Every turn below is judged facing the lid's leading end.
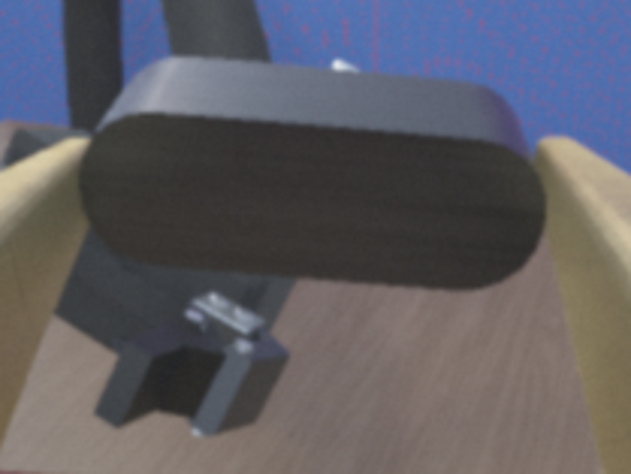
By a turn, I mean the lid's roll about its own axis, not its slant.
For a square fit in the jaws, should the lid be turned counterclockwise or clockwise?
Clockwise
